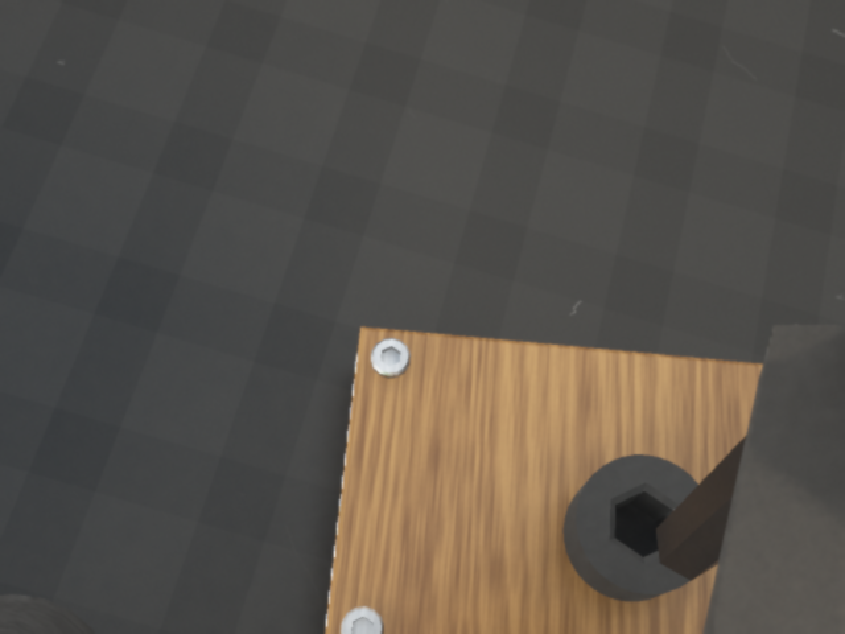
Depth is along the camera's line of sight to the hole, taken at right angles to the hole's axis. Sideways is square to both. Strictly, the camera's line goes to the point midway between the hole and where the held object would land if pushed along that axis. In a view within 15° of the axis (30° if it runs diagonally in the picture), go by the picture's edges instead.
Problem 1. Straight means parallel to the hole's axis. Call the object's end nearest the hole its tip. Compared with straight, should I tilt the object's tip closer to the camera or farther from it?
Farther from the camera.
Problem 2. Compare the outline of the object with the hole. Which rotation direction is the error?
Counterclockwise
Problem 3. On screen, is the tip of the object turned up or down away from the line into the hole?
down
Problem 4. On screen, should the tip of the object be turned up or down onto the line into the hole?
up
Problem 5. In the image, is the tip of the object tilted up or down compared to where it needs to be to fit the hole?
down
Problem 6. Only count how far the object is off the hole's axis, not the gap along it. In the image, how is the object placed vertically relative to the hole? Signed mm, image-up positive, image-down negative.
-5.6 mm
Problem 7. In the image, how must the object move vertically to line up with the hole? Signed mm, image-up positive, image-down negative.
+5.6 mm
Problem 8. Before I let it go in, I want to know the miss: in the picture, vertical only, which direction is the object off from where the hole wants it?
Down
